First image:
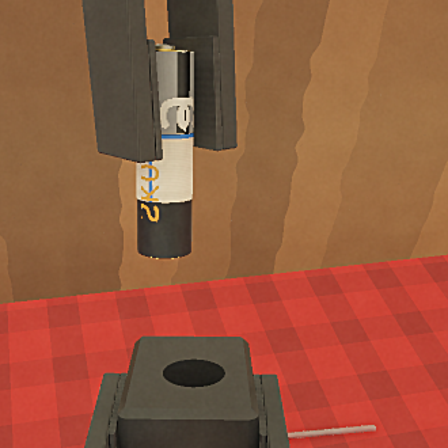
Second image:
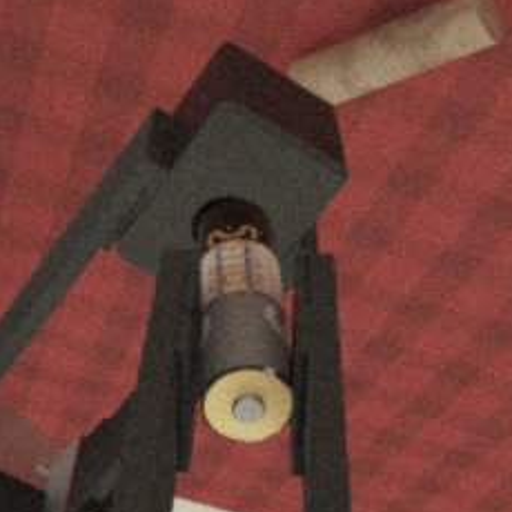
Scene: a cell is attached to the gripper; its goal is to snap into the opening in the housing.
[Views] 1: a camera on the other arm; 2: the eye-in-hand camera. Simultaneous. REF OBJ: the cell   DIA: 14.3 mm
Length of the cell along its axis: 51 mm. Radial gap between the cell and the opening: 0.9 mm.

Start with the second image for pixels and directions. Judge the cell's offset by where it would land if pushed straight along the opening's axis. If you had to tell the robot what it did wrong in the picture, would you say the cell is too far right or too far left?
I'd say it's too far right.

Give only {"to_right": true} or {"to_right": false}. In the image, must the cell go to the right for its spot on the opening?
{"to_right": false}

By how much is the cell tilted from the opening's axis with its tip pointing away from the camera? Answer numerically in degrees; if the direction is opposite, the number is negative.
0

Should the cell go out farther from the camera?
Yes

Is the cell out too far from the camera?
No

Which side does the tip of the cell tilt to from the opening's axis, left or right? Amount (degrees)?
1° left

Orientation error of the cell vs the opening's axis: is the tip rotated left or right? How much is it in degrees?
1° left
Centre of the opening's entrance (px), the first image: [193, 372]
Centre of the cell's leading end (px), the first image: [164, 252]
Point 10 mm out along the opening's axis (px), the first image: [193, 337]
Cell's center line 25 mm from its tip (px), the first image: [164, 156]
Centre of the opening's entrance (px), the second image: [228, 228]
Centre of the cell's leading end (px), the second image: [235, 231]
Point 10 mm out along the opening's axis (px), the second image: [228, 253]
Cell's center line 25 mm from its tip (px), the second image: [241, 308]
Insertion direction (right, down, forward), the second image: [-0.02, -0.44, 0.90]
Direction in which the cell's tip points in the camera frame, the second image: [-0.04, -0.43, 0.90]
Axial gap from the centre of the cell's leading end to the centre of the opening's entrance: 28.2 mm
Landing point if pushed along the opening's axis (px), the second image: [234, 162]
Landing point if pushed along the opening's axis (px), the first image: [166, 349]
